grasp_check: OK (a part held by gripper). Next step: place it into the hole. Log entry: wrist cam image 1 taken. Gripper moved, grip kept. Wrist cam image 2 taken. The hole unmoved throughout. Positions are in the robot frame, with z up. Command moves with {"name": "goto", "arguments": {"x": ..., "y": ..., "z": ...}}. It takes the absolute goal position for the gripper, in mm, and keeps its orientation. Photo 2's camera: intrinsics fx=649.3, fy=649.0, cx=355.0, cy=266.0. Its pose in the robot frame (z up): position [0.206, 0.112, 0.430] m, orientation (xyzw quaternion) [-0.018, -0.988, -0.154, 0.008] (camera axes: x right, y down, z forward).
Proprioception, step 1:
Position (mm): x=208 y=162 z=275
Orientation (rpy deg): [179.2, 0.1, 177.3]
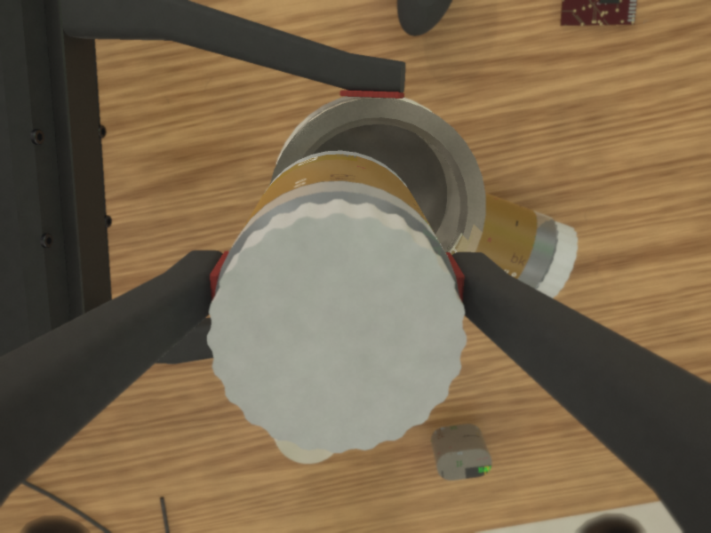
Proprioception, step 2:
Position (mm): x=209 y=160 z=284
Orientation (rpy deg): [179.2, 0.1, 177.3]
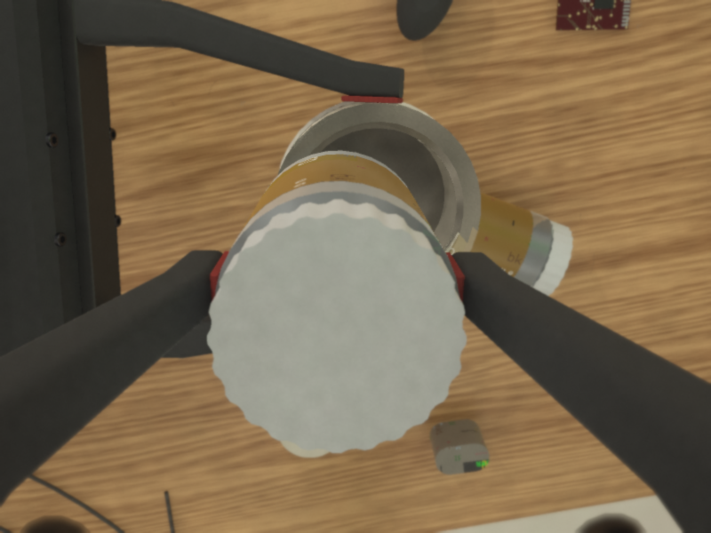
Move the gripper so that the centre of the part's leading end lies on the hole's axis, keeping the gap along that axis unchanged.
{"name": "goto", "arguments": {"x": 197, "y": 156, "z": 284}}
